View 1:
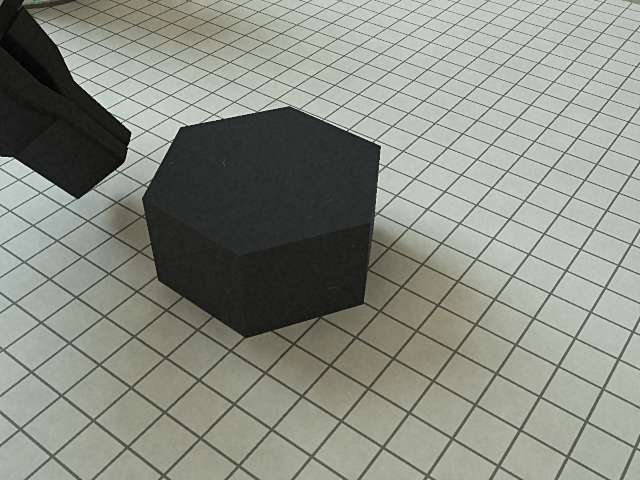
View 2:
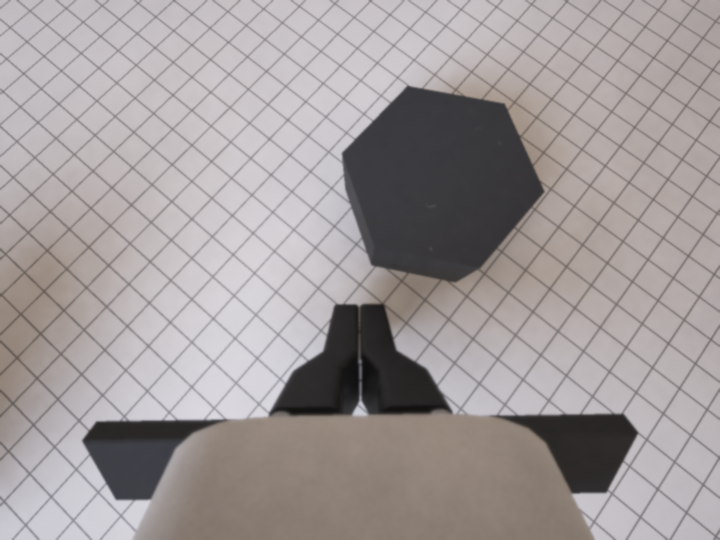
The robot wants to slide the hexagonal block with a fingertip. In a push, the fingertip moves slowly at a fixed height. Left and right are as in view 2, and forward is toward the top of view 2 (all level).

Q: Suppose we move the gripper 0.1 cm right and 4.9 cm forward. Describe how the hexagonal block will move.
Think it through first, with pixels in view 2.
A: The push goes from (359, 330) to (360, 203).
In view 2, it goes mostly up.
The center of mass is at (433, 190).
The push's line passes left of the center of mass.
Pushing up, left of the center of mass, turns it clockwise.
Answer: It slides, and turns clockwise by about 30° (seen from above).
